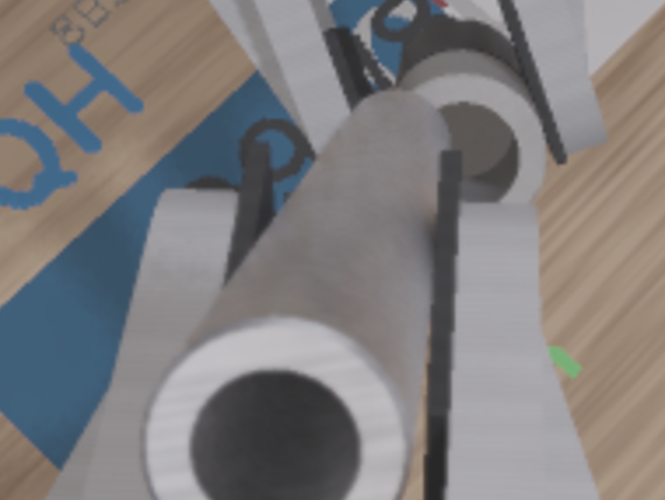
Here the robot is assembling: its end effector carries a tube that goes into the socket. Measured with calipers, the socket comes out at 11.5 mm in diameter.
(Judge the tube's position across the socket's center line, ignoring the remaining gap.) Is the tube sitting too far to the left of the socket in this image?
Yes
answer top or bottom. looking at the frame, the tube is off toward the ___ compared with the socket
top
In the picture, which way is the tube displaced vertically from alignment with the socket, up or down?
Up
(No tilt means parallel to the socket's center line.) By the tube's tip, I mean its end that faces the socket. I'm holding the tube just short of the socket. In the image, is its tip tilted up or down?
Down
